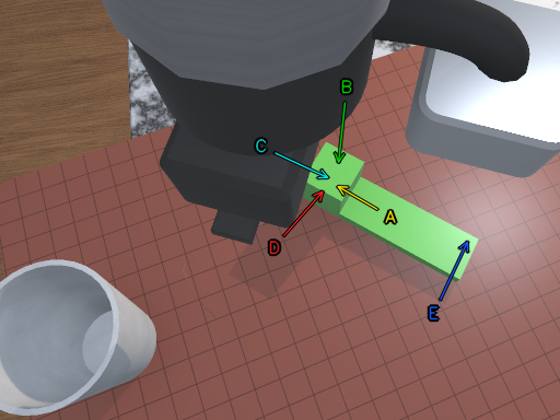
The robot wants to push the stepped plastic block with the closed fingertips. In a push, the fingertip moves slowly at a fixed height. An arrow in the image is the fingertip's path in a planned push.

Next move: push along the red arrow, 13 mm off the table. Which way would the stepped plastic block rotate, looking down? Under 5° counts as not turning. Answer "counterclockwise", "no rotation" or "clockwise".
clockwise
